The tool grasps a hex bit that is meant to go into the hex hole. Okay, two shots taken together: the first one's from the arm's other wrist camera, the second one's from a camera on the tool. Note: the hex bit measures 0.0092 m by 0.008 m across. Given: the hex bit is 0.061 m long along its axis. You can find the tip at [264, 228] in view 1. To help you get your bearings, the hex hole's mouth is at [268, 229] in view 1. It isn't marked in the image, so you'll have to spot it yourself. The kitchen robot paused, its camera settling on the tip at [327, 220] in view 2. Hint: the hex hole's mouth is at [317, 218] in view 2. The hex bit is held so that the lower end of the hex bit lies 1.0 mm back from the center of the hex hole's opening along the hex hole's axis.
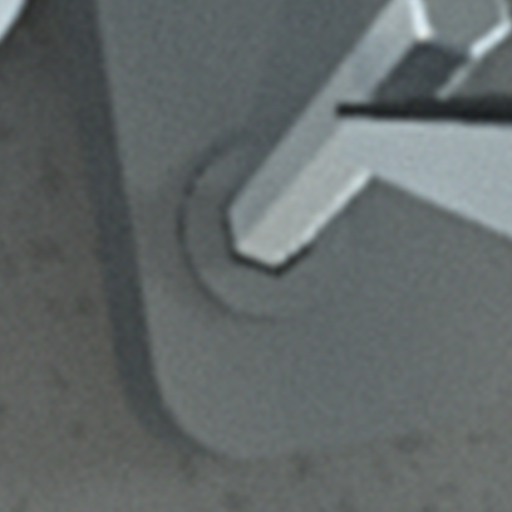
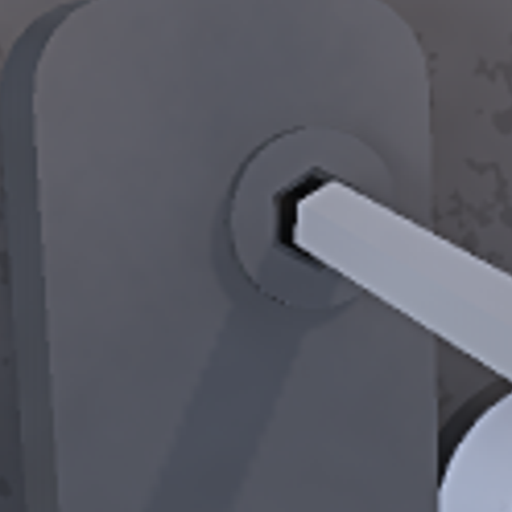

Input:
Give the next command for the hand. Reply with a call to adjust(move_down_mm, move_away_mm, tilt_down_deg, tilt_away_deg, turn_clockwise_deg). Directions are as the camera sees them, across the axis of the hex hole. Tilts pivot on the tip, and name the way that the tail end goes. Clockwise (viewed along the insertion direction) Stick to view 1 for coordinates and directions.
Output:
adjust(0.2, 0.7, 13, 2, -3)
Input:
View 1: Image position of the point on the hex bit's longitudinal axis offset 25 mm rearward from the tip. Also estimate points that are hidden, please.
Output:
[330, 152]
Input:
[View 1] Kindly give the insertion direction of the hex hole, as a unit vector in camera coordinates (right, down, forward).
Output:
[-0.26, 0.20, 0.94]
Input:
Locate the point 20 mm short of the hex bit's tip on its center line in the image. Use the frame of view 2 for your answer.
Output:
[417, 273]
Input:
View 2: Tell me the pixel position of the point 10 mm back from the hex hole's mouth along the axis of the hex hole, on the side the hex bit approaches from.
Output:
[355, 224]
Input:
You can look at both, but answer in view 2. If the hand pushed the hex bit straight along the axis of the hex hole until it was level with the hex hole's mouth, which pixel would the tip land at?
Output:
[324, 219]
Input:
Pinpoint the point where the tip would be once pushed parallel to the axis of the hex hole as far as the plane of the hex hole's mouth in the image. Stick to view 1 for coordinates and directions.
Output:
[261, 229]
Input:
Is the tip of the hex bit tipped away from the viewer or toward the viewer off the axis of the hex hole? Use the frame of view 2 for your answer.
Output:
toward
